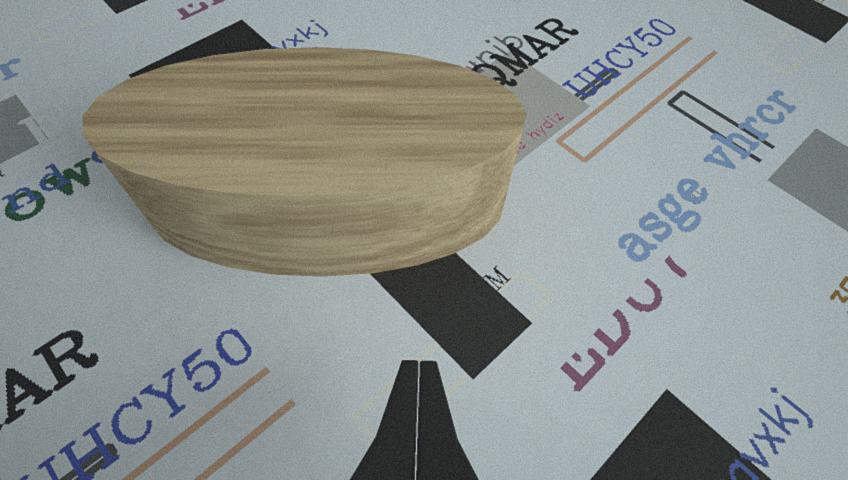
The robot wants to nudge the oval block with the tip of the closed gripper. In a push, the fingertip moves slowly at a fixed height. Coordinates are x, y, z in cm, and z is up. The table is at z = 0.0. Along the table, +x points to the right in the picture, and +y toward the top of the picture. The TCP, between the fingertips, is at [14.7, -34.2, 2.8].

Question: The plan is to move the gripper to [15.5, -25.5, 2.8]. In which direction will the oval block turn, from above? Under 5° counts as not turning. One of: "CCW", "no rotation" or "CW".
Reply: CCW

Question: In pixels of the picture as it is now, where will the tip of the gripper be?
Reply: [448, 82]
